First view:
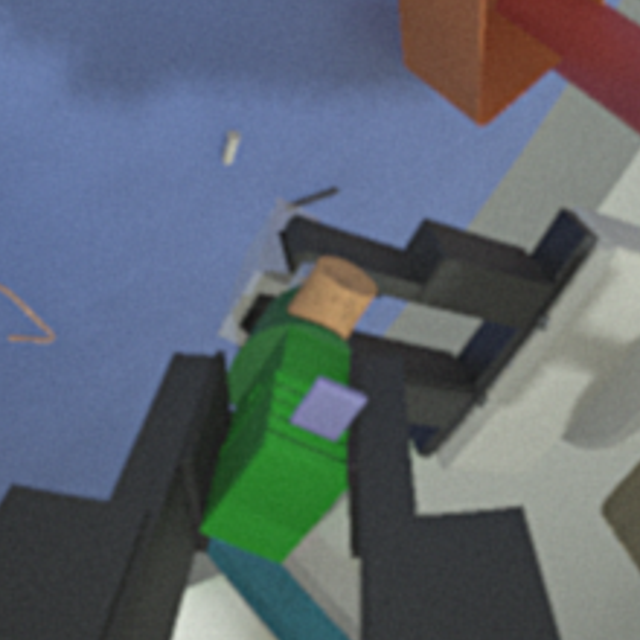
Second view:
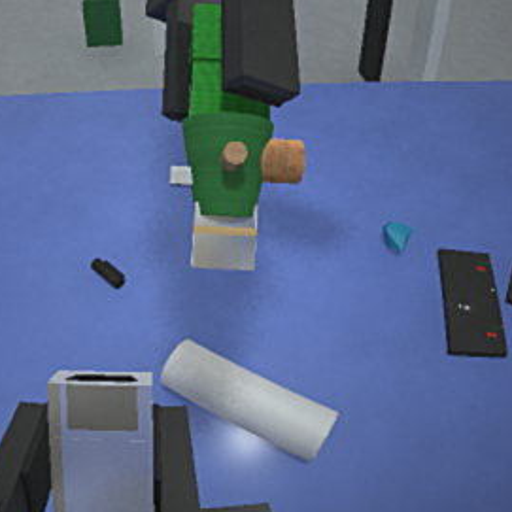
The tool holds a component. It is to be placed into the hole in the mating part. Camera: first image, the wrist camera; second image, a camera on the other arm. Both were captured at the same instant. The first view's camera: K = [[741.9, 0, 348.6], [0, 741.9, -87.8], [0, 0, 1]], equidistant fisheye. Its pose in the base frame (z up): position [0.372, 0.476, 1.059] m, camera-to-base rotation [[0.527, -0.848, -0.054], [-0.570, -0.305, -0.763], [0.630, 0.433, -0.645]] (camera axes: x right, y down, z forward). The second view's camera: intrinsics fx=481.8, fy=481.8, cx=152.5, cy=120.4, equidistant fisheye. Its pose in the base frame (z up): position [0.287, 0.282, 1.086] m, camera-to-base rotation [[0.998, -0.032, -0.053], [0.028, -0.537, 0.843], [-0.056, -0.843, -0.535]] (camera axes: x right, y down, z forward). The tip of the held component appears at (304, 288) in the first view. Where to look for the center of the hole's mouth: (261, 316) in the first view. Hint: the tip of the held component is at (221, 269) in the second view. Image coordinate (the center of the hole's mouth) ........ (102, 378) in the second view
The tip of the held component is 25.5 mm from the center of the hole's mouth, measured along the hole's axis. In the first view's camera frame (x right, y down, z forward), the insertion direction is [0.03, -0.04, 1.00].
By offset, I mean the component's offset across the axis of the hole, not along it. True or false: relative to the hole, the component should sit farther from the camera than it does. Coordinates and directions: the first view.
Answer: True

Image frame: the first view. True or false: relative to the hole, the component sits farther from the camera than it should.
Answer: False

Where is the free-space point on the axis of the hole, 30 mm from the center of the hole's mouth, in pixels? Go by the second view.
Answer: (100, 252)

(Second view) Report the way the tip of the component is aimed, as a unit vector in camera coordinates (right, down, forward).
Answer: [-0.08, 0.95, -0.32]

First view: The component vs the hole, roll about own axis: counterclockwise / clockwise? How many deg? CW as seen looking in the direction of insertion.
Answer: clockwise, 1 degree

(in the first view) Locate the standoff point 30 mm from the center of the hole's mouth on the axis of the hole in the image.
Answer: (242, 389)

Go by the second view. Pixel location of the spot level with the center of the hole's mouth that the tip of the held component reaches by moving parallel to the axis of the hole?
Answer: (223, 375)

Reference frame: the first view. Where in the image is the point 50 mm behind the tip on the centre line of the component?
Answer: (283, 436)

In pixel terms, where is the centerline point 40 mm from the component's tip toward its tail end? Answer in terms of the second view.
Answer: (228, 106)

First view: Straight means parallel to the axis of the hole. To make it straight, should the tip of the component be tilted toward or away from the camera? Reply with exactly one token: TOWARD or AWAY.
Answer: TOWARD

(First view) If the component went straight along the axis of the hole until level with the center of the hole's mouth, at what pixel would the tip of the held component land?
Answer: (313, 233)
